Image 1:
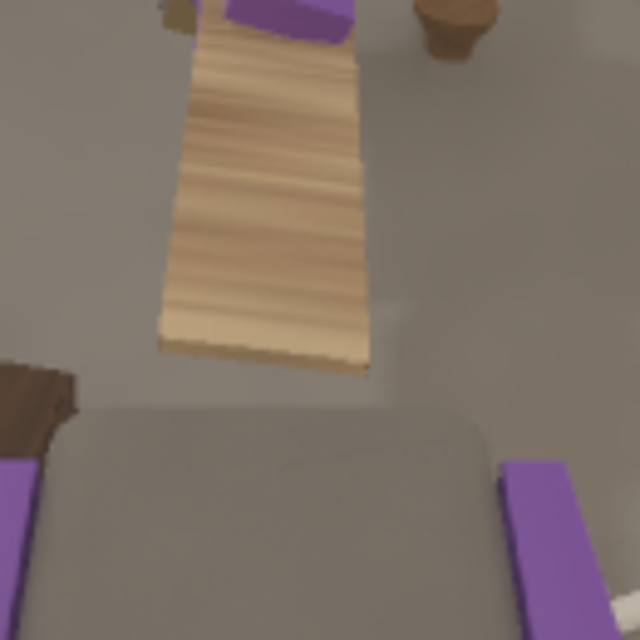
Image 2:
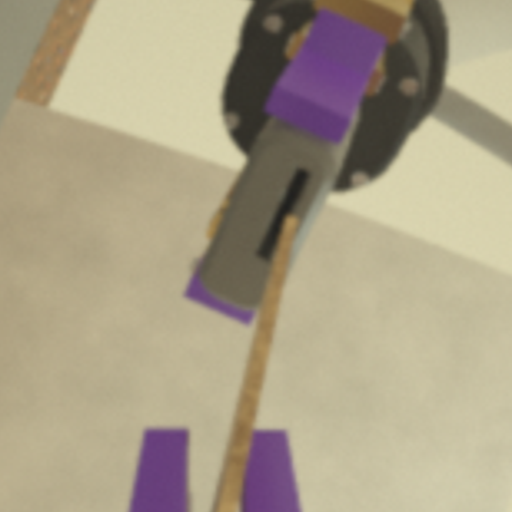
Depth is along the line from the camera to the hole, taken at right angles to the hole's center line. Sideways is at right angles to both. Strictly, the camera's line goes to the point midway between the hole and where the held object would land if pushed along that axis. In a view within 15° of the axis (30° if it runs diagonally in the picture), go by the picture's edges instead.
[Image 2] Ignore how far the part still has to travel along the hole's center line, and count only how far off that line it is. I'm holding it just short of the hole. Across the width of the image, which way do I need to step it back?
To the left.
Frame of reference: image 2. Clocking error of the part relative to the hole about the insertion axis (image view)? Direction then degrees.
CCW 8 deg
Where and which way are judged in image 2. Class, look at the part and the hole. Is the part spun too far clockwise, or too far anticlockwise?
anticlockwise
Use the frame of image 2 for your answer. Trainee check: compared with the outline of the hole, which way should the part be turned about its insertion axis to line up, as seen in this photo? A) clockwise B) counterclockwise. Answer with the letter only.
A
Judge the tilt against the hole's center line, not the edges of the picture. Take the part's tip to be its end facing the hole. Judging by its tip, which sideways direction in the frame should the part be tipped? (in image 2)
Right
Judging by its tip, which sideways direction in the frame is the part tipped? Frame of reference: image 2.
Left
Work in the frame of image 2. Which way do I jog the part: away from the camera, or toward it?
toward
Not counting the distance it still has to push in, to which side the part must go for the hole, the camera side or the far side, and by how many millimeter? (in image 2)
To the camera side, 5.3 mm.
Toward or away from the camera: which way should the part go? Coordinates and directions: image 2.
Toward the camera
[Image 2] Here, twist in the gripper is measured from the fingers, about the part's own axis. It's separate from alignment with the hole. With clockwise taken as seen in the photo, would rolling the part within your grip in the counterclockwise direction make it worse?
No
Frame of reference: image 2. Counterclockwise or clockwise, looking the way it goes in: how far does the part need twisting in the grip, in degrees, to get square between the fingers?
counterclockwise, 12 degrees
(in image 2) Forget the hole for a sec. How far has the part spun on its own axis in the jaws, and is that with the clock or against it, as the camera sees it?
12 degrees with the clock
